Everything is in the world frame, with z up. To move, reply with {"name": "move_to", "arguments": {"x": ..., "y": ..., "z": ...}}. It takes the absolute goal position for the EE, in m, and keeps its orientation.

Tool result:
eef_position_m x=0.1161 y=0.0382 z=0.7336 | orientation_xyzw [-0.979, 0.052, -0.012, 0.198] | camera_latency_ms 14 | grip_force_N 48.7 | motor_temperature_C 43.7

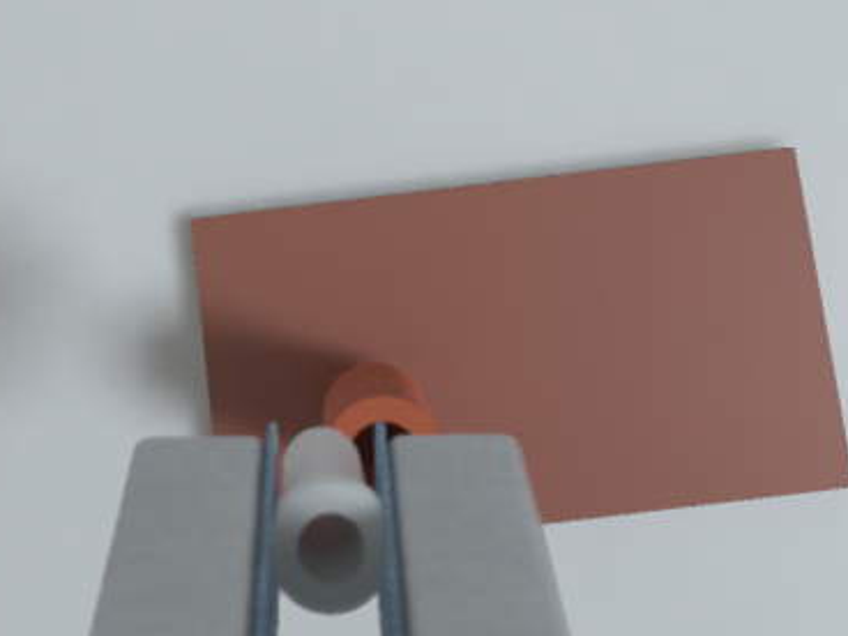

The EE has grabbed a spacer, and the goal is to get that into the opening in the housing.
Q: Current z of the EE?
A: 0.7336

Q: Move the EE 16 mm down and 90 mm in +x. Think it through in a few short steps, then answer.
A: Now at x=0.1161 y=0.0382 z=0.7336
Move by x=0.0900 y=0.0000 z=-0.0160
x: 0.1161 + 0.0900 = 0.2061
y: 0.0382 + 0.0000 = 0.0382
z: 0.7336 - 0.0160 = 0.7176
Answer: {"name": "move_to", "arguments": {"x": 0.2061, "y": 0.0382, "z": 0.7176}}
